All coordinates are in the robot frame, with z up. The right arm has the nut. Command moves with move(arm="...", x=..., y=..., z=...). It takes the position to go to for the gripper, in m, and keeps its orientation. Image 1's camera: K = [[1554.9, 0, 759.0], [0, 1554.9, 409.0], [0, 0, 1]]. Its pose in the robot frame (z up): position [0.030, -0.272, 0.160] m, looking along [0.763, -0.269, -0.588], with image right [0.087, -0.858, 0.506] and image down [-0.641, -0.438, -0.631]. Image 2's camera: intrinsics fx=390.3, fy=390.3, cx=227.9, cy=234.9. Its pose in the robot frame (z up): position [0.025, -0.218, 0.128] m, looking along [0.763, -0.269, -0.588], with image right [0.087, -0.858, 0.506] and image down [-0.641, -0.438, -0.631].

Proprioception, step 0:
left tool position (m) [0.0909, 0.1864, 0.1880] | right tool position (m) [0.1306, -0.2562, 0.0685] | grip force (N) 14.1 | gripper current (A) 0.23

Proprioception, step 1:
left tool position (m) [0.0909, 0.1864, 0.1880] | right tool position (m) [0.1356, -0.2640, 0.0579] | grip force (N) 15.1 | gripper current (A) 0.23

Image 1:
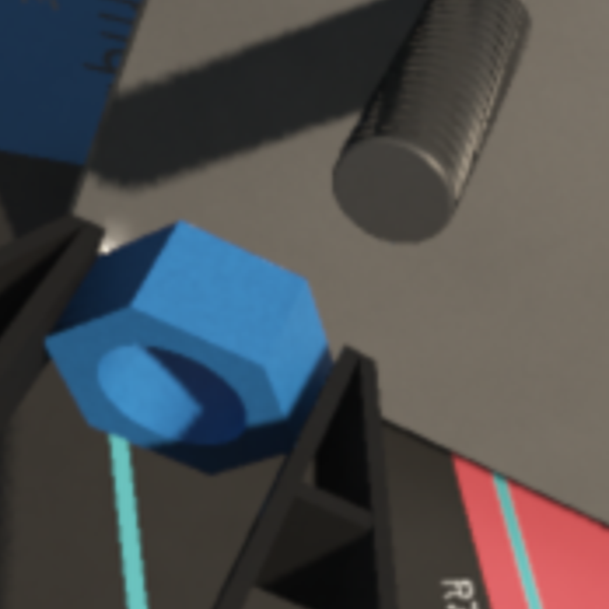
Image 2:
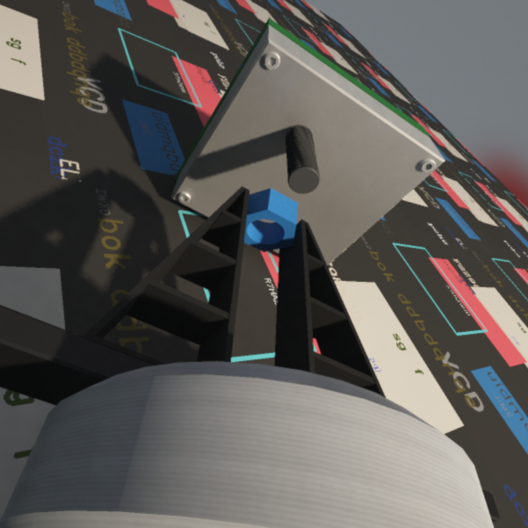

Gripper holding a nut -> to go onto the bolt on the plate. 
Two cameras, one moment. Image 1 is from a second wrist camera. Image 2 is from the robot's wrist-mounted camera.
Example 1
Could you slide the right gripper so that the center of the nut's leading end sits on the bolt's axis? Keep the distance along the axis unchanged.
move(arm="right", x=0.1356, y=-0.2727, z=0.0679)
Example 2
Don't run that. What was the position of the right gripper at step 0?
[0.1306, -0.2562, 0.0685]
